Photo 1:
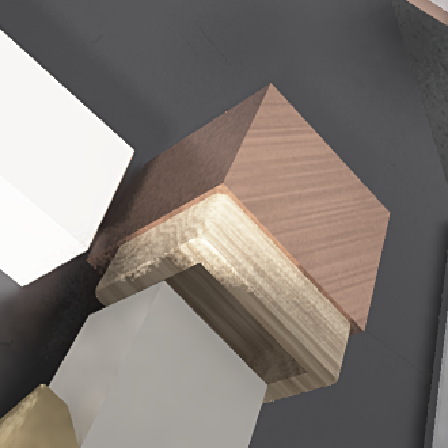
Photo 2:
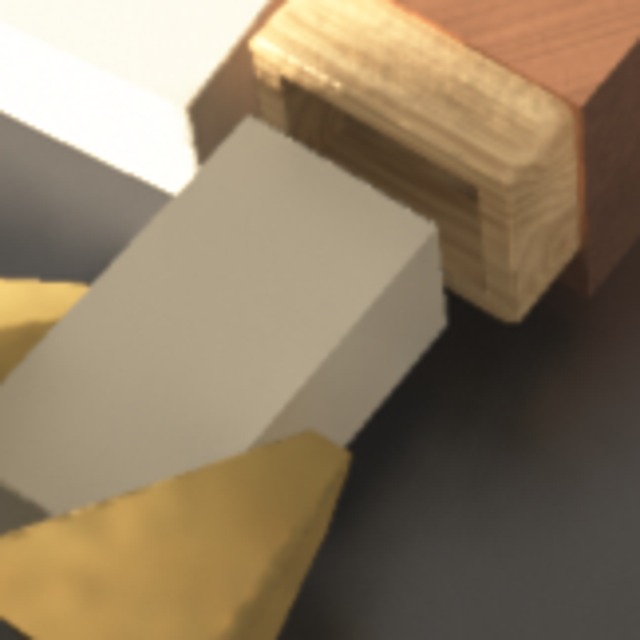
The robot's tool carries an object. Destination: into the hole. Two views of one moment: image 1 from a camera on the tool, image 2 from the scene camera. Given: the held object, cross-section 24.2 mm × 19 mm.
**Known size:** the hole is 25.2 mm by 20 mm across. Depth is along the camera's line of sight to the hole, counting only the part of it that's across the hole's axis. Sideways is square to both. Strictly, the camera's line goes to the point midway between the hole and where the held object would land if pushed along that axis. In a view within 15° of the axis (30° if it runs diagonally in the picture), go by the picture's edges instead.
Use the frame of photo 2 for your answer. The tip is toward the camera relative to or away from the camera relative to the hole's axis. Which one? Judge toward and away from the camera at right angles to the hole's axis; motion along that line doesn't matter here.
Away
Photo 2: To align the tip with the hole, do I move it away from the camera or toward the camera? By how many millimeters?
Toward, 4.8 mm
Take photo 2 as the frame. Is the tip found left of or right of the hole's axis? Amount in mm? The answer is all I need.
Left, 0.4 mm
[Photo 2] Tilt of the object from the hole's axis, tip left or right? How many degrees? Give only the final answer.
0.0°
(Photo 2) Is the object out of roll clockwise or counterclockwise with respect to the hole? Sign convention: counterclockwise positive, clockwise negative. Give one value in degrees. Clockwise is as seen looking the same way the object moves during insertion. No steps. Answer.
-0.4
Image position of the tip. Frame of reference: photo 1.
(176, 347)
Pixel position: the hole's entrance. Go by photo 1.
(209, 335)
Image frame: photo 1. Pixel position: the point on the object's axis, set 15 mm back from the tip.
(142, 423)
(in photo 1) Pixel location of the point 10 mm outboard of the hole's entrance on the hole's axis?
(190, 383)
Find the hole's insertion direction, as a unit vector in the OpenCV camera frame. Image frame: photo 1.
[0.40, -0.55, 0.73]
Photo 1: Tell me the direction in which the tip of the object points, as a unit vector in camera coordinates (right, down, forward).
[0.40, -0.55, 0.73]
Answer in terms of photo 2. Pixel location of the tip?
(350, 218)
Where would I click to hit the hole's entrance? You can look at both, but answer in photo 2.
(384, 184)
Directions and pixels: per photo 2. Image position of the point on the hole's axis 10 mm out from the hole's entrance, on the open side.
(324, 252)
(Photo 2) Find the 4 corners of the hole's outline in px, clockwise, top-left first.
(279, 73), (478, 188), (486, 294), (296, 180)
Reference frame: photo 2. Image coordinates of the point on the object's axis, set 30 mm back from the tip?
(165, 429)
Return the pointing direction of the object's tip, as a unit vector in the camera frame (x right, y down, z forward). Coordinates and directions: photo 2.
[0.56, -0.63, 0.54]
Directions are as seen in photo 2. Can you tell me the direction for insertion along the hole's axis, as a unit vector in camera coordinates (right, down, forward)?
[0.56, -0.63, 0.54]
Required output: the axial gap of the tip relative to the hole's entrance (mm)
3.2 mm
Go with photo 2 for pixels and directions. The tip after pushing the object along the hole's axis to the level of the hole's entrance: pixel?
(369, 196)
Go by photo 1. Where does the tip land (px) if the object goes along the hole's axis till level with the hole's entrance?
(182, 332)
